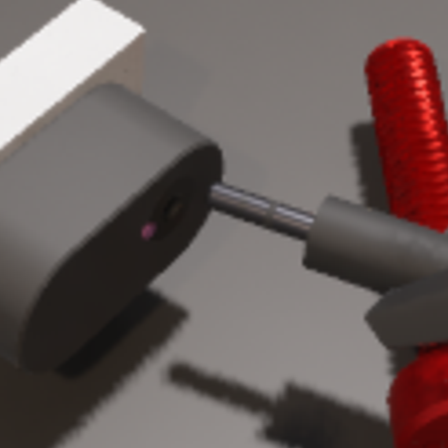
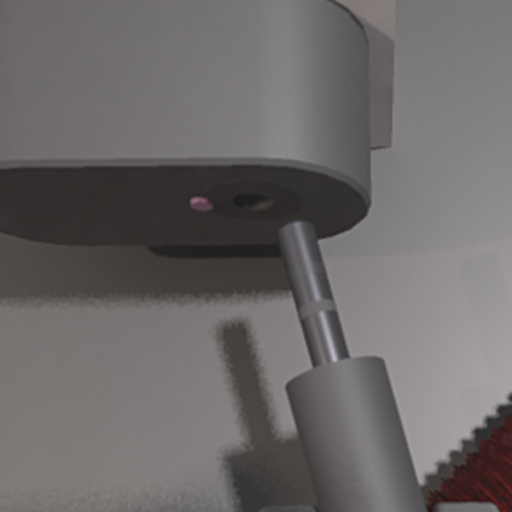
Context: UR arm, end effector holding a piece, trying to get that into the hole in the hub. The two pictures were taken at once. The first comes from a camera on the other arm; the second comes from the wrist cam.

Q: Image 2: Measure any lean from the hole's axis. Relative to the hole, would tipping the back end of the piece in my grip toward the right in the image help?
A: No
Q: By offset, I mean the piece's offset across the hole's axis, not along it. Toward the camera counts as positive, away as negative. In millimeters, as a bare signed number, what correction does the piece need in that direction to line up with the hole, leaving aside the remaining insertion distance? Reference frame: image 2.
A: -1.9
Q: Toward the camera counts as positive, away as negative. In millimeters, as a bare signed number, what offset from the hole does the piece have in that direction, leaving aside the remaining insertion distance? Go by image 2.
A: 1.9
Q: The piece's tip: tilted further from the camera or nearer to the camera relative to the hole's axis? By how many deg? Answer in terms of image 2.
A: 2° further
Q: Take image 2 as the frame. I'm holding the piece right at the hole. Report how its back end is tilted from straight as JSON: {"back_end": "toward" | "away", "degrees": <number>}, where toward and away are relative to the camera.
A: {"back_end": "toward", "degrees": 2}
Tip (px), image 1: [209, 193]
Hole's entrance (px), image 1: [171, 208]
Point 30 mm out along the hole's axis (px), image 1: [373, 334]
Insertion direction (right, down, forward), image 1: [-0.80, -0.52, 0.30]
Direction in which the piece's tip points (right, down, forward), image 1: [-0.93, -0.34, 0.17]
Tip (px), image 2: [293, 225]
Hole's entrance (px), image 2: [252, 201]
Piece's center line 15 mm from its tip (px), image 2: [337, 385]
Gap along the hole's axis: 2.8 mm
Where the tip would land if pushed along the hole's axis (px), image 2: [292, 194]
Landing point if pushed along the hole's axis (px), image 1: [191, 182]
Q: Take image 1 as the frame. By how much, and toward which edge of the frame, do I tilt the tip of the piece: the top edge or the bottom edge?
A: 12° toward the top edge
